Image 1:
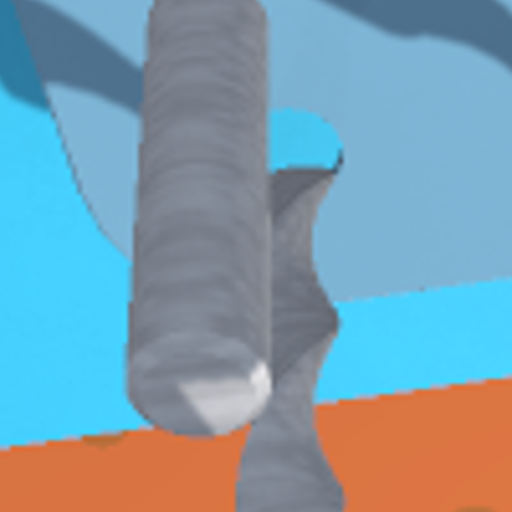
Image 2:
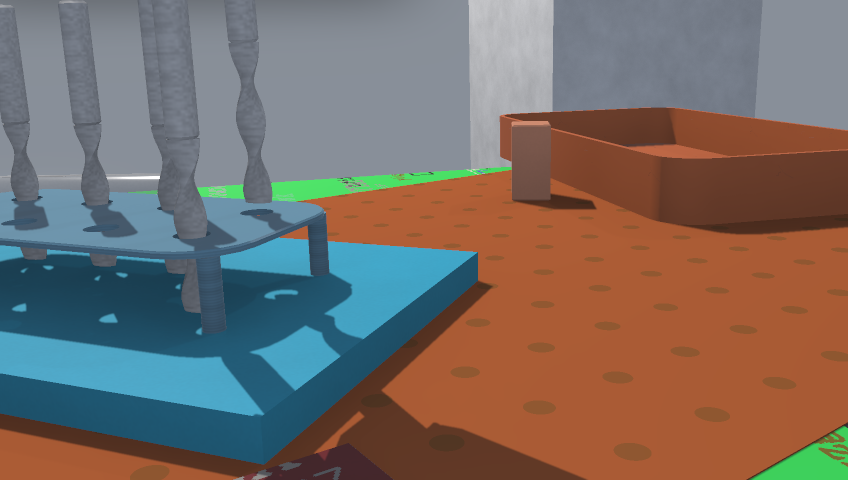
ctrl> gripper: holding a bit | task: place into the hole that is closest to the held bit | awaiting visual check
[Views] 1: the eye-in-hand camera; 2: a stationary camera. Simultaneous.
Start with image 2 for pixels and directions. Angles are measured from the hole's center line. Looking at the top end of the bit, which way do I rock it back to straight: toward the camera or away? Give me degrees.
Away from the camera, 1.7°
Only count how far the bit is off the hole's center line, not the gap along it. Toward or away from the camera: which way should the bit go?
Toward the camera
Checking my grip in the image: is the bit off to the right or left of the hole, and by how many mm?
Right, 0.7 mm
